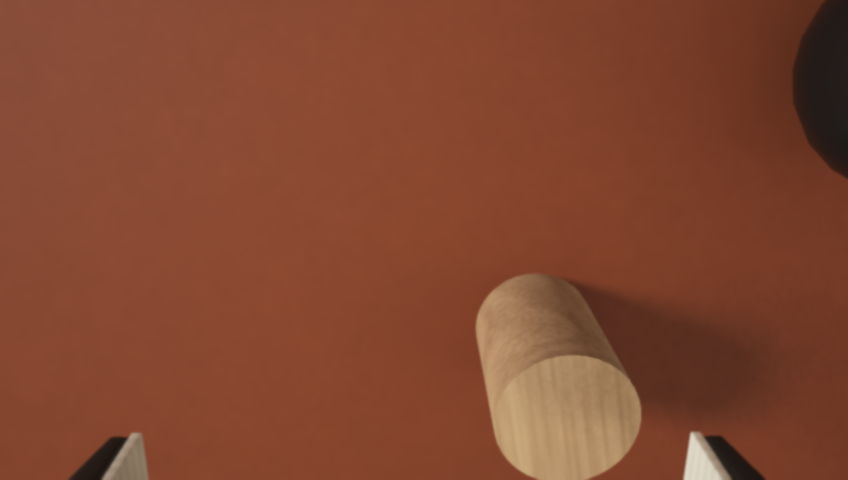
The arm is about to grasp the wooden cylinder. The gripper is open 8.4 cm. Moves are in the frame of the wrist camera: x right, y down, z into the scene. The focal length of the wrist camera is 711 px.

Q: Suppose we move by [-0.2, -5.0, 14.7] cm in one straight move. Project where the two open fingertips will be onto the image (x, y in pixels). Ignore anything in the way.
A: [299, 195] and [530, 196]

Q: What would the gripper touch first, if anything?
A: The table

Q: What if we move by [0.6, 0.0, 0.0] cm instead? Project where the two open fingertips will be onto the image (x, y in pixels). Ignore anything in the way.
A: [183, 461] and [722, 459]
